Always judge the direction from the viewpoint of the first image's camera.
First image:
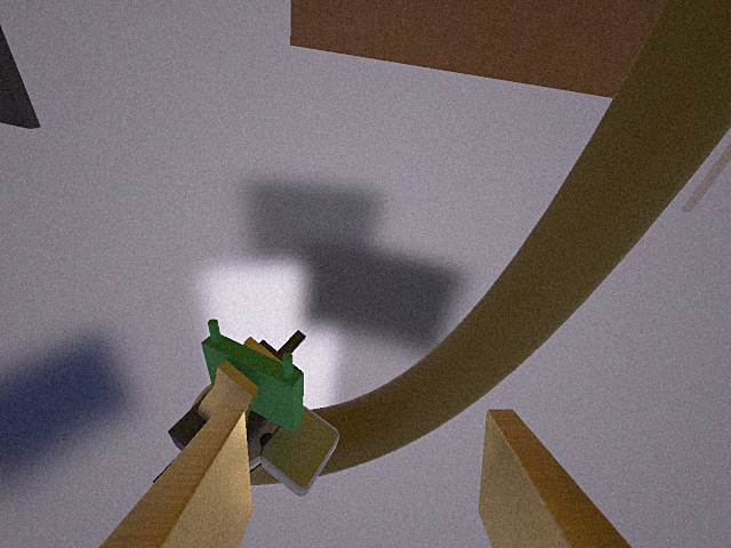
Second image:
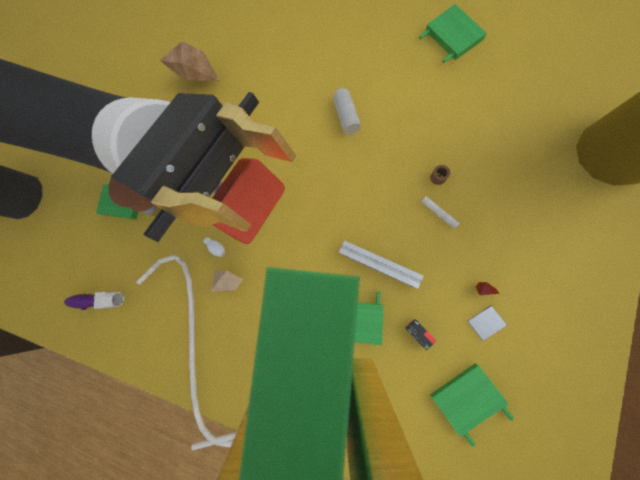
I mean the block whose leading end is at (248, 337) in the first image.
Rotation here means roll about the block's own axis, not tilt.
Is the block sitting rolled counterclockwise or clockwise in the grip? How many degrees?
Counterclockwise, 6°
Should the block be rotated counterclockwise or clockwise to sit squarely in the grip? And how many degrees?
Clockwise, 6°
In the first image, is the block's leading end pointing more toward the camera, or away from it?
Toward
